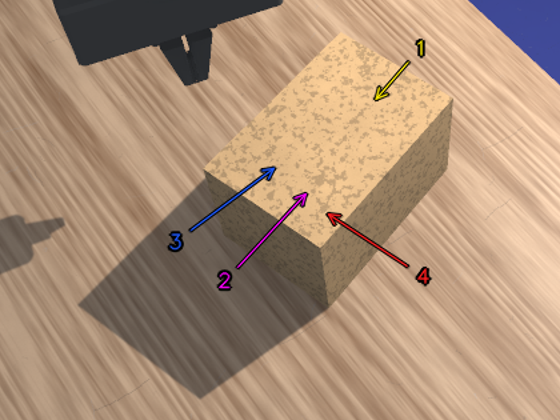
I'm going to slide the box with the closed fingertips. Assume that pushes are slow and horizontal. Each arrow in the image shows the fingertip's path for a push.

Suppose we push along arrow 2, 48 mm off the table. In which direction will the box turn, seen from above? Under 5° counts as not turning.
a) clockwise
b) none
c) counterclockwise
b
